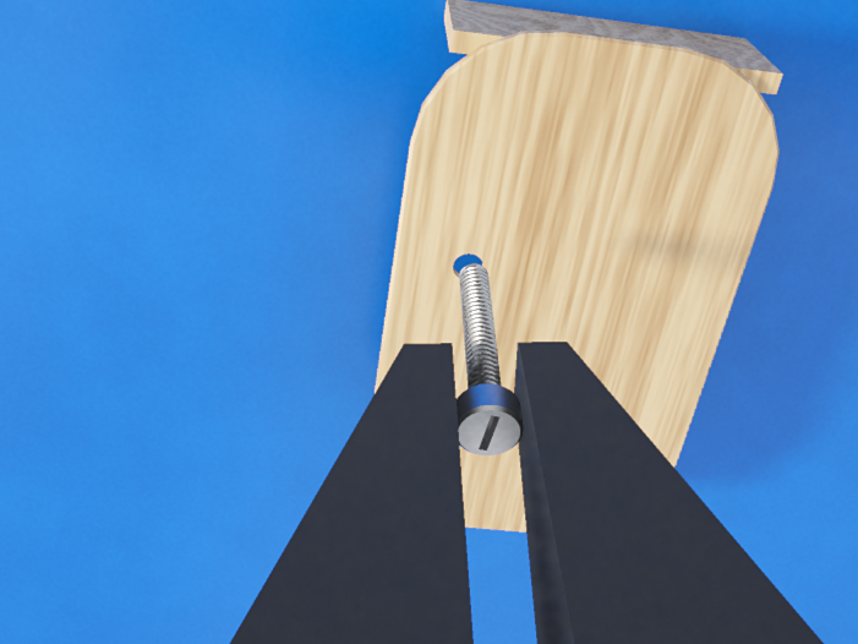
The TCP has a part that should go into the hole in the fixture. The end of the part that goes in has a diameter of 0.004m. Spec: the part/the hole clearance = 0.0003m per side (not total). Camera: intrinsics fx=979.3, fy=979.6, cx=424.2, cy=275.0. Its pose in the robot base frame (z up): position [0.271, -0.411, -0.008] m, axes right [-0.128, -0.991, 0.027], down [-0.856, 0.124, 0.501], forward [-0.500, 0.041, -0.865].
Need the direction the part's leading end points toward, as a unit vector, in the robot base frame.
[0.09, -0.02, -1.00]

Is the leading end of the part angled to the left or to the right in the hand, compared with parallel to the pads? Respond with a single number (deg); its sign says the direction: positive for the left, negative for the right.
0

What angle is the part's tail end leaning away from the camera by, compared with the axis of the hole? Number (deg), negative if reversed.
5

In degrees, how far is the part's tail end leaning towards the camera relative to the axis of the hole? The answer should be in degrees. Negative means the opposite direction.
-5

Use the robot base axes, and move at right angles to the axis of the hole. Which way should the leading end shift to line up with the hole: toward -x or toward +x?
-x

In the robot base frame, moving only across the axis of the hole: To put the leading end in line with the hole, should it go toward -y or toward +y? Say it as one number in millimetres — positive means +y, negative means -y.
0.5

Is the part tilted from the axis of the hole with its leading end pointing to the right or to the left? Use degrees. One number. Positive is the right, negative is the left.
1

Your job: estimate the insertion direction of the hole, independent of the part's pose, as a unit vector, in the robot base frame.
[0.00, 0.00, -1.00]

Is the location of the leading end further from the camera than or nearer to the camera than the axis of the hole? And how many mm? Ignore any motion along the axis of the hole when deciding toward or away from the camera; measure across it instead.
7.0 mm nearer

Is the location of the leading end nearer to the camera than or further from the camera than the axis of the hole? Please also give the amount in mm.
7.0 mm nearer

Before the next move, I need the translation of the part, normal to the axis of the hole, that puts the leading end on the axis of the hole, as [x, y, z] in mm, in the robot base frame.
[-7.0, 0.5, 0.0]
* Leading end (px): (473, 275)
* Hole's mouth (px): (468, 267)
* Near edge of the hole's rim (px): (466, 253)
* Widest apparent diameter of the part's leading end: 29 px
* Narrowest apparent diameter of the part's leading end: 23 px
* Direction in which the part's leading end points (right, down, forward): [-0.01, -0.58, 0.82]
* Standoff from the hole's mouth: 14.5 mm
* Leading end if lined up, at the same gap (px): (475, 319)
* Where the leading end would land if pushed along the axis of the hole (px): (466, 225)
